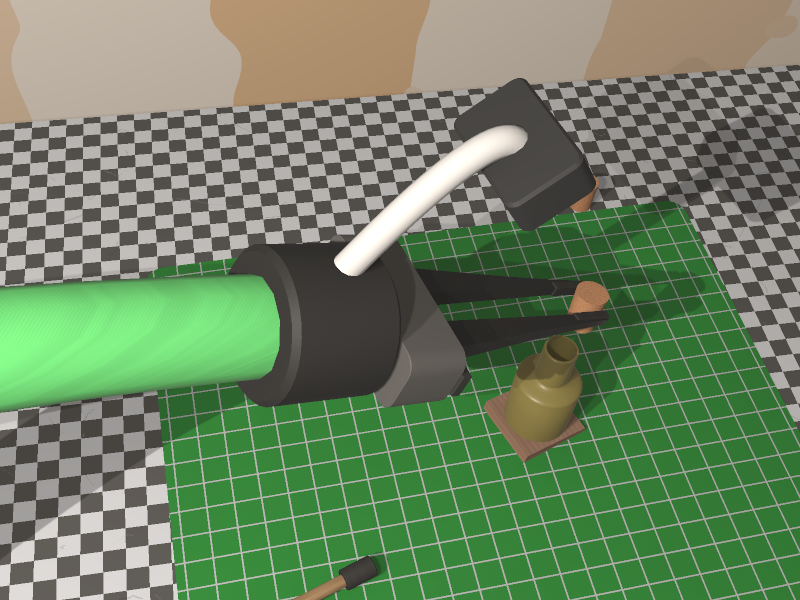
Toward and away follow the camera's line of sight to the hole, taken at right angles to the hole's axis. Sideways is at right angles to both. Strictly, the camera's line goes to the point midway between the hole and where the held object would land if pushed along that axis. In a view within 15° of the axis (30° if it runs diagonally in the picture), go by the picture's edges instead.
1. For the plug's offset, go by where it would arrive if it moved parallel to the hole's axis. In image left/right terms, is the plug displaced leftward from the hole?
No
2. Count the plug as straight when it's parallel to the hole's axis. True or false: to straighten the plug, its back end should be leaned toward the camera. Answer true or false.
true
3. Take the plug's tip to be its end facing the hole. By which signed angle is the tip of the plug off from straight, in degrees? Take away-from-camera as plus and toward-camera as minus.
-7°
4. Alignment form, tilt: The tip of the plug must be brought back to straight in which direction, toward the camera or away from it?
The tip must be brought back 7° away from the camera.
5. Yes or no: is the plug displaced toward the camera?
No
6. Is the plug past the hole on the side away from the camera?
Yes
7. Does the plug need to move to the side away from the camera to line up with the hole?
No
